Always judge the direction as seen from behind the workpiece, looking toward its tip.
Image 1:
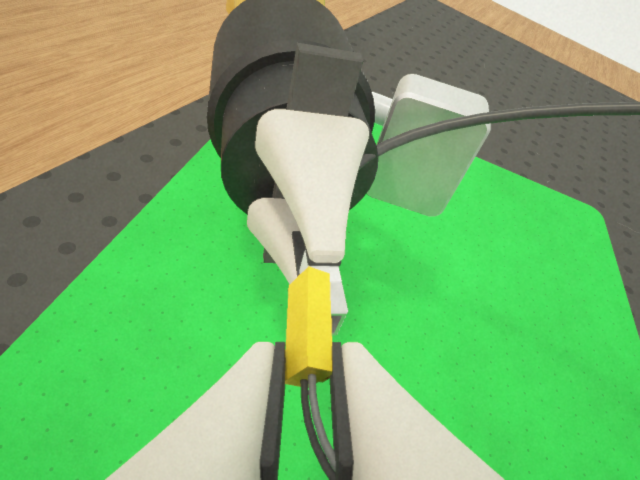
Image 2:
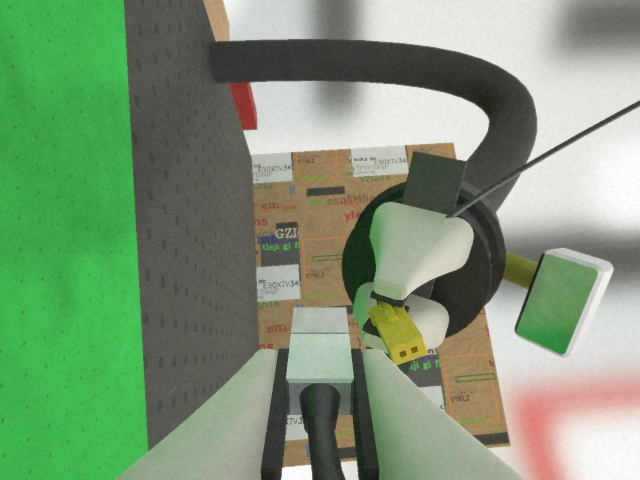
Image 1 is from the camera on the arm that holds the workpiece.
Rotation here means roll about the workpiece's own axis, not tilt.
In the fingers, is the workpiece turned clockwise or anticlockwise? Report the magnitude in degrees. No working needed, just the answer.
29.5 degrees clockwise
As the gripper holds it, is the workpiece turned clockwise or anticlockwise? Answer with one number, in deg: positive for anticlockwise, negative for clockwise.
-29.5
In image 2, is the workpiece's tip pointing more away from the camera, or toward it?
toward
